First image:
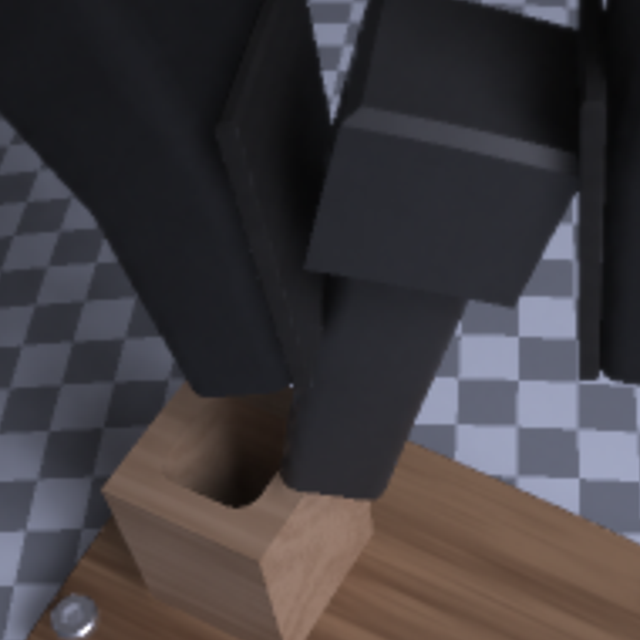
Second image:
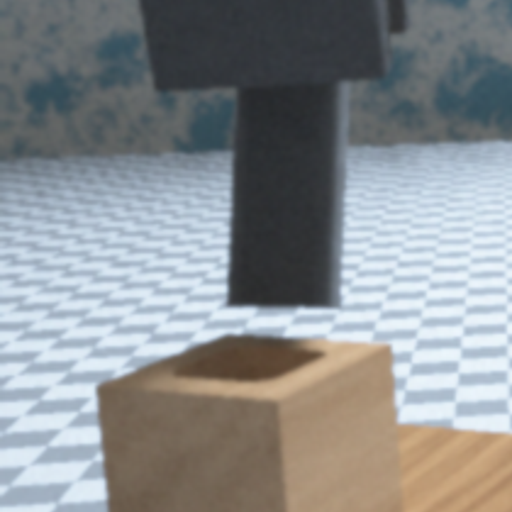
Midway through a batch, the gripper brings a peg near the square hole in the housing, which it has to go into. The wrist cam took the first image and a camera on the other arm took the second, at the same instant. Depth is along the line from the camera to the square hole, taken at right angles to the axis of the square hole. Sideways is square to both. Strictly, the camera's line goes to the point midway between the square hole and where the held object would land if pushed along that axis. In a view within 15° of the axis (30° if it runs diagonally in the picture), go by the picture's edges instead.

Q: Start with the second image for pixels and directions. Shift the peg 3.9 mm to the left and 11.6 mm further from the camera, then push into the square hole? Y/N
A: No. That move goes the wrong way. Tilt the peg's top 7° to the left and 13° nearer to the camera, pivoting on its bottom. Roll it 25° clockwise, as seen from its top. Move the peg 3.9 mm to the left and 11.6 mm nearer to the camera. Then slide it straight in.

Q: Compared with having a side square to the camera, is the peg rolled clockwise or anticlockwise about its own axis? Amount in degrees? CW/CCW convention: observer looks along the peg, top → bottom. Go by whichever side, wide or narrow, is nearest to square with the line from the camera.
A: clockwise, 9°

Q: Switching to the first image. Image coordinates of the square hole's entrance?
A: (230, 450)

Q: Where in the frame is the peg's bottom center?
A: (337, 449)

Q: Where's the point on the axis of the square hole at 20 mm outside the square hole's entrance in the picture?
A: (198, 330)

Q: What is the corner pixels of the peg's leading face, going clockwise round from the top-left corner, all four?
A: (291, 397), (394, 413), (384, 503), (277, 488)

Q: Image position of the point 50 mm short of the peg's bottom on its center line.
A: (462, 100)

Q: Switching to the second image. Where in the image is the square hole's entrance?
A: (250, 363)

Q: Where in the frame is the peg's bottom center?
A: (285, 308)

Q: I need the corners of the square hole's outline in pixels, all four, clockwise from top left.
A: (158, 376), (236, 344), (337, 351), (266, 384)

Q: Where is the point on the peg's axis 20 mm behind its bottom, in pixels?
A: (292, 130)

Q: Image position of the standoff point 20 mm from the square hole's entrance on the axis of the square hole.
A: (234, 172)

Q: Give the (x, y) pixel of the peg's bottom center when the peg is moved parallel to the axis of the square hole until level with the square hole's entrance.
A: (287, 333)

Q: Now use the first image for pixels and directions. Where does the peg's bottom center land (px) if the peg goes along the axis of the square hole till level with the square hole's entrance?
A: (339, 464)
